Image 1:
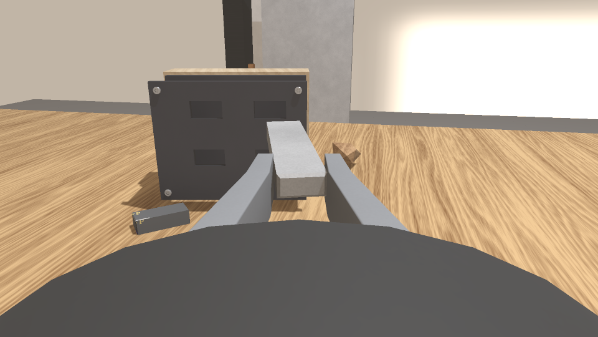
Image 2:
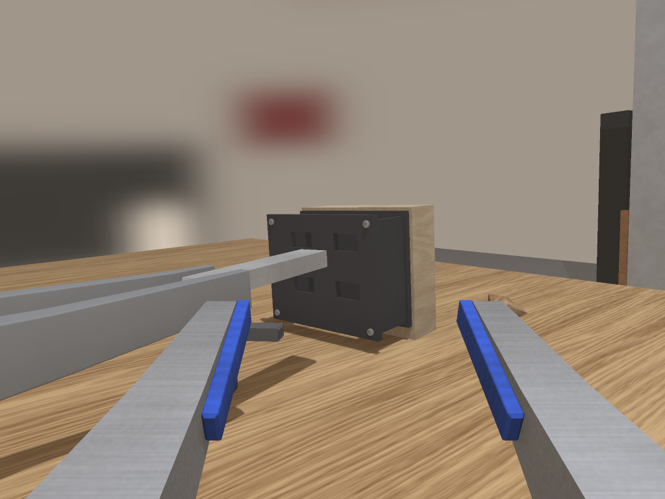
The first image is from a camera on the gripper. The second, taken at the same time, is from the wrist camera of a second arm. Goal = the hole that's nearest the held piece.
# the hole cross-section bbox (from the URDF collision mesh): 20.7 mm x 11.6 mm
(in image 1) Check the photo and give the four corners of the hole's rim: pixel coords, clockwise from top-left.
(253, 100), (286, 100), (286, 118), (254, 118)

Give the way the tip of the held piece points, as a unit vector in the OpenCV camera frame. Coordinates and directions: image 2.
[0.58, -0.15, 0.80]

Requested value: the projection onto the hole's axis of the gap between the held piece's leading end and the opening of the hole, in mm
39

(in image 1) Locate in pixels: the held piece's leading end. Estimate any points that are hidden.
(283, 129)

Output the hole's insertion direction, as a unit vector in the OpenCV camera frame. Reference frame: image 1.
[0.00, -0.32, 0.95]

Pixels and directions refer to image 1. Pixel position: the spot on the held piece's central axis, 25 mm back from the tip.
(287, 140)

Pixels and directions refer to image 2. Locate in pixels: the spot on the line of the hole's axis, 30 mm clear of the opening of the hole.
(313, 248)

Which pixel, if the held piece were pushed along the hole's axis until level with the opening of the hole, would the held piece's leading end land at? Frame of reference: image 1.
(285, 115)

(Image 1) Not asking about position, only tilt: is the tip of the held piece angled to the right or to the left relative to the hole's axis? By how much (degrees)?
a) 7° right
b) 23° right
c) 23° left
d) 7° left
d

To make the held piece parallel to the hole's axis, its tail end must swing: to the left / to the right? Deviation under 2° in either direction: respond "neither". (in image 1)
Left

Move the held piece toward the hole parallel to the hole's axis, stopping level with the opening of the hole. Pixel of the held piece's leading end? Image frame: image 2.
(357, 248)

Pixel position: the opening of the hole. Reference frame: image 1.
(270, 110)

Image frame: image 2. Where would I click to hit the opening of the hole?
(345, 242)

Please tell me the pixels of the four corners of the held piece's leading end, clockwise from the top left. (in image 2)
(304, 251), (326, 252), (326, 264), (304, 262)

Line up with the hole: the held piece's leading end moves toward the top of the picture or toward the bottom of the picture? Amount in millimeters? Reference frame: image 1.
3 mm up

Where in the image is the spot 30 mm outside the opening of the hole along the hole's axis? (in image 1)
(266, 119)

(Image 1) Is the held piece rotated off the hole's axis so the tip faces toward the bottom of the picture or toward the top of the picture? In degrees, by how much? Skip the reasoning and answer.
1° up

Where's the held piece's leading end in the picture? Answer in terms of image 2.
(315, 257)

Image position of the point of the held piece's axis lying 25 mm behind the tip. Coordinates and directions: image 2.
(287, 264)
